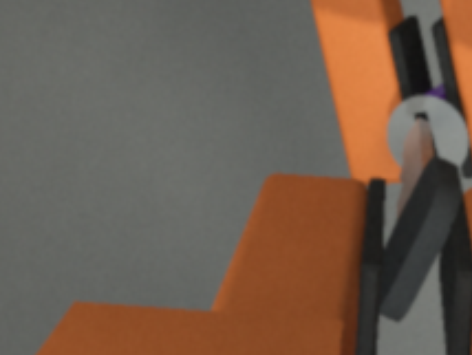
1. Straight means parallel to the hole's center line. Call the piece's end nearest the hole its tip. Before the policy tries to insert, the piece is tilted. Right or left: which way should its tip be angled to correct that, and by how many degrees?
Right, 19 degrees

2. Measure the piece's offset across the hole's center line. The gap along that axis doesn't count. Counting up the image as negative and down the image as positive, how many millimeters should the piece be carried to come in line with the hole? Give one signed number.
+1.4 mm

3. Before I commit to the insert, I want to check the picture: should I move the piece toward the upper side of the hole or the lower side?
Move it toward the lower side in the picture.

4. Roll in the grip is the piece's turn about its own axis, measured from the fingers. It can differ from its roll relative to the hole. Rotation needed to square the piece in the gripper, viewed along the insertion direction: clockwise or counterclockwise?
Counterclockwise

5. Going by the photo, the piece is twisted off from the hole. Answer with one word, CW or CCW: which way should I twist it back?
CCW
